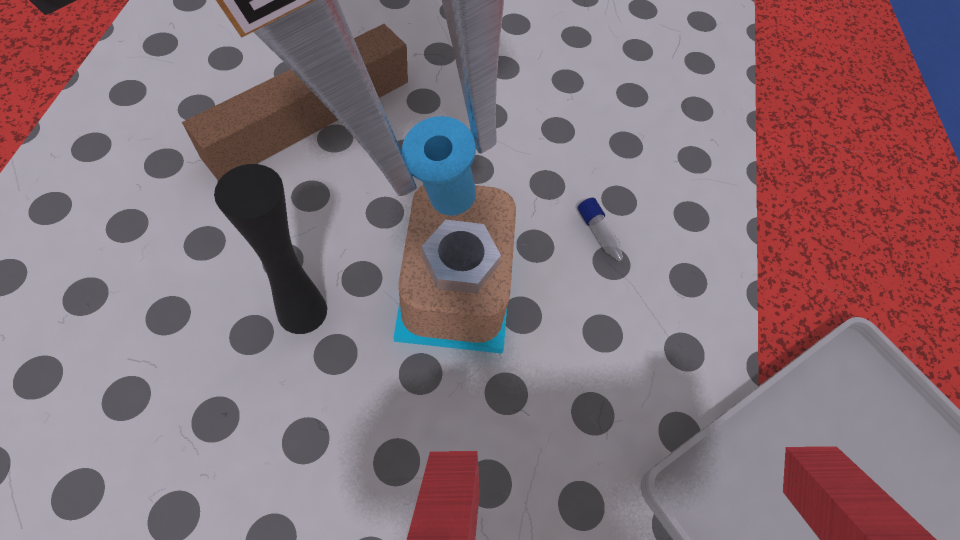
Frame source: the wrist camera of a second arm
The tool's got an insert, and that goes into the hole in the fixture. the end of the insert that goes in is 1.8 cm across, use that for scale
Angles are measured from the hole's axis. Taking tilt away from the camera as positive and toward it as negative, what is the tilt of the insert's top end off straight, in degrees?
-10°
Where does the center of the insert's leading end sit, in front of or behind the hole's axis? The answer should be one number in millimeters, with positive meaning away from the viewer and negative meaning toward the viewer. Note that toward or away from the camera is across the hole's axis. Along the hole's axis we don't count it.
10.4
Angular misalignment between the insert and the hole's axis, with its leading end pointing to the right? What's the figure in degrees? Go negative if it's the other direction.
10
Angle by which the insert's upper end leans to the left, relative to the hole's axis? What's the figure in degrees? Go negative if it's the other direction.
10
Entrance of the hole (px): (461, 250)
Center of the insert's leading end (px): (452, 193)
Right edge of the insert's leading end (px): (476, 194)
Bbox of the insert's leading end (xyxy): [429, 172, 476, 215]
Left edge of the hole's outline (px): (438, 248)
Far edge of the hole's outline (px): (462, 231)
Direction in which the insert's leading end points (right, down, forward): [0.10, 0.33, 0.94]
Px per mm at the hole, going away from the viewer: 2.1
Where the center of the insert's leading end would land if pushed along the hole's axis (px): (450, 228)
